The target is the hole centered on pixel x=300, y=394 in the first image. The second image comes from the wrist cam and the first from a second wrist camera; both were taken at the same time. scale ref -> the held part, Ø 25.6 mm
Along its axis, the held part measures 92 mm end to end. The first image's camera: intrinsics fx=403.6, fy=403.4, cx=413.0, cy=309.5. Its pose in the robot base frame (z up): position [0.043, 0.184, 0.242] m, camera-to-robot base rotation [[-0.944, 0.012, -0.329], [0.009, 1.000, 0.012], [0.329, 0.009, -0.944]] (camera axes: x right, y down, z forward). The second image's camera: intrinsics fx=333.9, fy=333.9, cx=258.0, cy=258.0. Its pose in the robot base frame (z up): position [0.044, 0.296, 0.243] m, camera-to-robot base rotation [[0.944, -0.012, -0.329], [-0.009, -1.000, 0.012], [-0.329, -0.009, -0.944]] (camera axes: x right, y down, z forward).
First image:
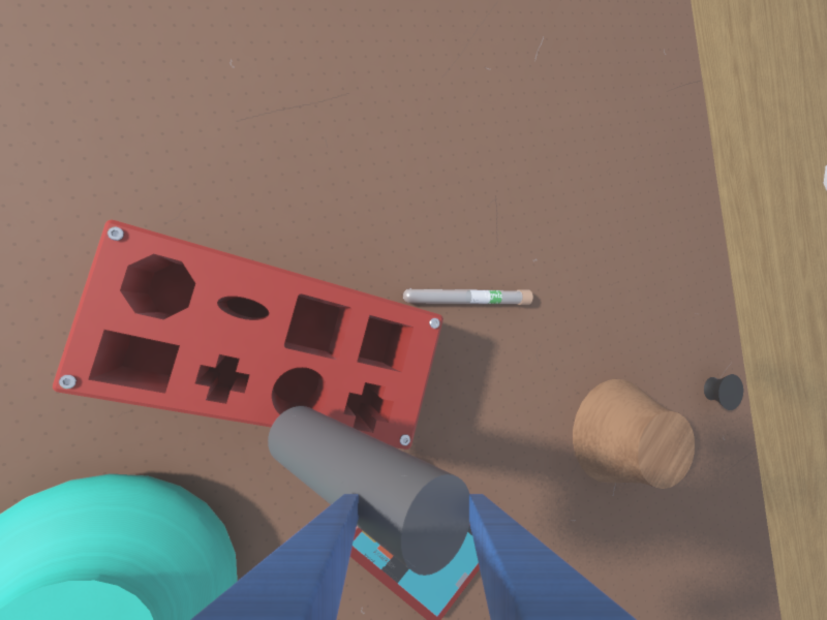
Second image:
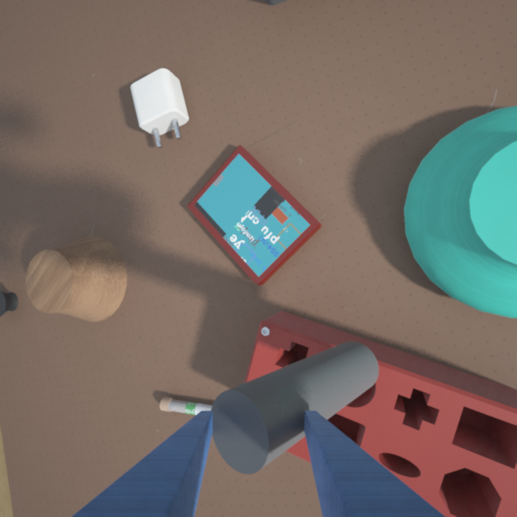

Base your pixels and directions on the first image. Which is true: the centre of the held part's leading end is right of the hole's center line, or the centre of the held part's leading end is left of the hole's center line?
left
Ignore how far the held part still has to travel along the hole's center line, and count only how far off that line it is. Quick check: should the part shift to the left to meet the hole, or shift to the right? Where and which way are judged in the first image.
It should shift to the right.
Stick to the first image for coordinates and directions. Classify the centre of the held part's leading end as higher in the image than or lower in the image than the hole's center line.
lower
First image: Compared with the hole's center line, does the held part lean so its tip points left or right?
left
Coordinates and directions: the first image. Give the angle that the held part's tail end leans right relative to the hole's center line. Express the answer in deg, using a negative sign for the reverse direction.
+20
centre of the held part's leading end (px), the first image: (296, 435)
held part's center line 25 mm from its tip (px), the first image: (323, 451)
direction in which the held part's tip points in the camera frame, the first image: [-0.64, -0.02, 0.77]
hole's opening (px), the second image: (352, 384)
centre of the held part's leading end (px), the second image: (354, 365)
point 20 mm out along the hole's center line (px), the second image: (349, 398)
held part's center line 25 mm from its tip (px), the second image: (333, 377)
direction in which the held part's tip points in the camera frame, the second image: [0.64, 0.02, 0.77]
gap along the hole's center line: 14 mm
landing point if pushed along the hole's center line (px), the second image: (356, 358)
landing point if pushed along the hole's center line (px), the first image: (295, 426)
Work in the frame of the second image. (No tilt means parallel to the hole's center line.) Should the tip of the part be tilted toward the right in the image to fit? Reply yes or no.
no
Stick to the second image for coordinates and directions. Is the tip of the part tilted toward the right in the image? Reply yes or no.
yes
